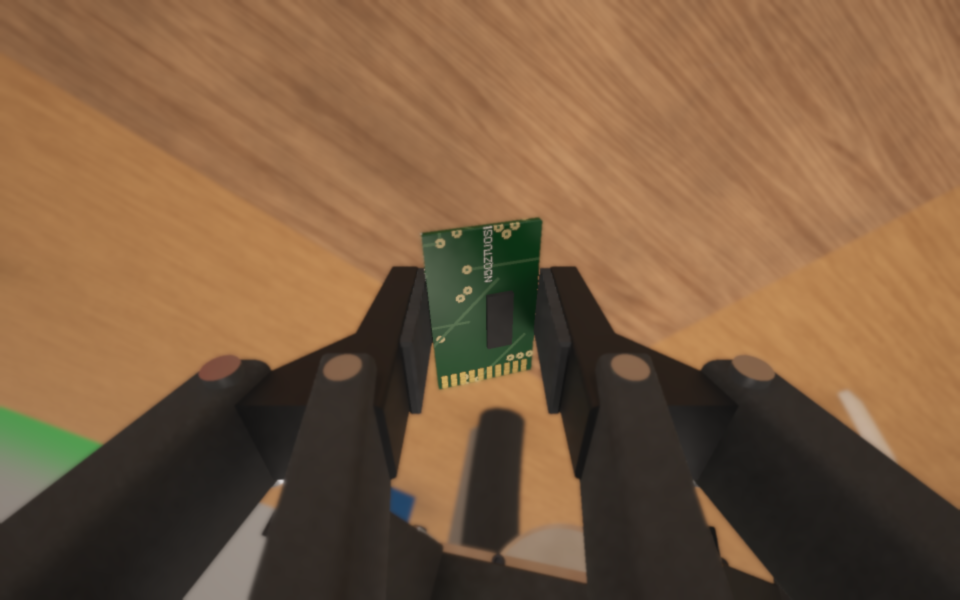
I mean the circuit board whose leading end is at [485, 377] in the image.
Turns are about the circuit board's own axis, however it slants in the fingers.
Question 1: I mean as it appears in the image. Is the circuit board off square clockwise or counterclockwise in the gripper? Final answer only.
Counterclockwise
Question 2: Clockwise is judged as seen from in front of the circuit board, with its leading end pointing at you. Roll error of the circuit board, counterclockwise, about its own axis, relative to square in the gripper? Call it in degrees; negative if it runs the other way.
-16
